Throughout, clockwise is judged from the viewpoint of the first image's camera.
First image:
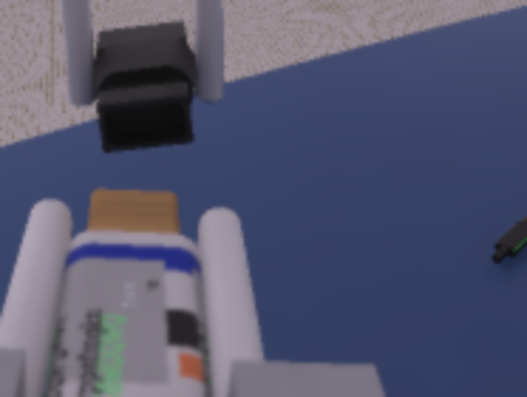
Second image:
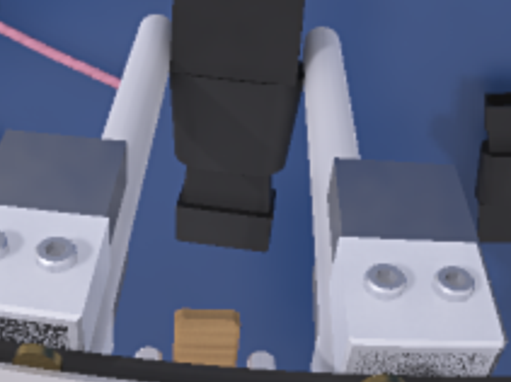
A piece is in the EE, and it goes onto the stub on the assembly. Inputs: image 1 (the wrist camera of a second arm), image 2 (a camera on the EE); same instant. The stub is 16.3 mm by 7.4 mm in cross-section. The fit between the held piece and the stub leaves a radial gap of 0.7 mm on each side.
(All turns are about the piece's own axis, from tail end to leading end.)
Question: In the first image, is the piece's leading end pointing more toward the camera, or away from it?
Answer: toward
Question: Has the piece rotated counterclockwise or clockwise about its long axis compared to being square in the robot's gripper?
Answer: counterclockwise
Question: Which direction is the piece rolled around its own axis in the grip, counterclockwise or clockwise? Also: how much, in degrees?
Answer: counterclockwise, 5°
